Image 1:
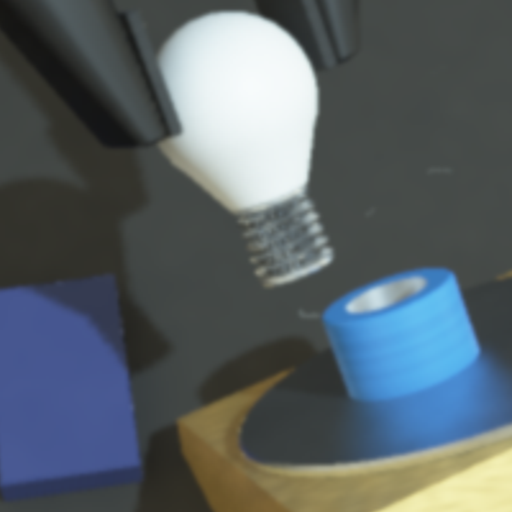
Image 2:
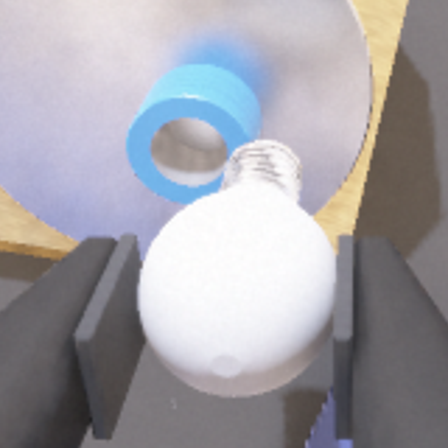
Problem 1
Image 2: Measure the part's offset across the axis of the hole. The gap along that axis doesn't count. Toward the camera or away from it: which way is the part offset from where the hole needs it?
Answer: Toward
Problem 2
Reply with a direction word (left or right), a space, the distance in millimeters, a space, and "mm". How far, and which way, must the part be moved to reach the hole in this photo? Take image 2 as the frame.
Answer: left 14.4 mm
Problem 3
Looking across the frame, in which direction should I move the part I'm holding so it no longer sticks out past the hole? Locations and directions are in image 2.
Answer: To the left.
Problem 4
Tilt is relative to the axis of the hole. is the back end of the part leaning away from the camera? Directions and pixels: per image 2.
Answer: yes
